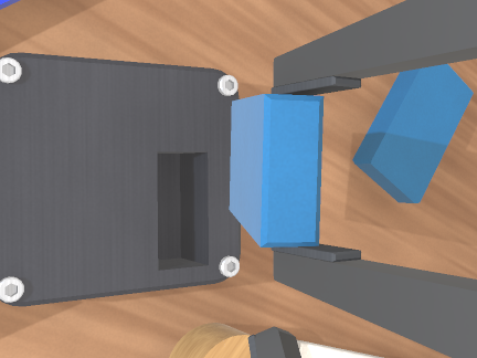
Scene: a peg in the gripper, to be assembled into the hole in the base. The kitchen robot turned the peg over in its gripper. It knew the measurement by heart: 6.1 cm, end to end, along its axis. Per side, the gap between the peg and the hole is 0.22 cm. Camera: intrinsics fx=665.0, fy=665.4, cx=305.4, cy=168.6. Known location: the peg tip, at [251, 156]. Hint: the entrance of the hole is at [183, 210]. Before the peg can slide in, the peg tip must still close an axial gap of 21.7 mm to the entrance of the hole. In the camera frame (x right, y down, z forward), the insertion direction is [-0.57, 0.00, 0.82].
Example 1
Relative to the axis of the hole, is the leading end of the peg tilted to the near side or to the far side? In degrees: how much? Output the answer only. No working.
21 degrees to the far side

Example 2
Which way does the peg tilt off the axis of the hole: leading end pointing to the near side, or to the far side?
Far side

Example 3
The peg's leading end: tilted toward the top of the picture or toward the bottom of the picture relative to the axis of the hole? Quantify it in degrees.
5 degrees up

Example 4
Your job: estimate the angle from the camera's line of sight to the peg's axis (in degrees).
9

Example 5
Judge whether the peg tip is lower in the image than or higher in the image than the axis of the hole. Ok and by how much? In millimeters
17.1 mm higher

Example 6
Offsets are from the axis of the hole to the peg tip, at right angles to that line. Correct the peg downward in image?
Yes

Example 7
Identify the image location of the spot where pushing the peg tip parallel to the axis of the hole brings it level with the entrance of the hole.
[217, 157]

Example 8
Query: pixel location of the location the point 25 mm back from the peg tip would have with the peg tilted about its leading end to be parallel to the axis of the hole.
[298, 154]

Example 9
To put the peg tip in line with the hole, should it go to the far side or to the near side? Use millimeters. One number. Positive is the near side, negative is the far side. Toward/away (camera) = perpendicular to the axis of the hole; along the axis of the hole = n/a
11.0
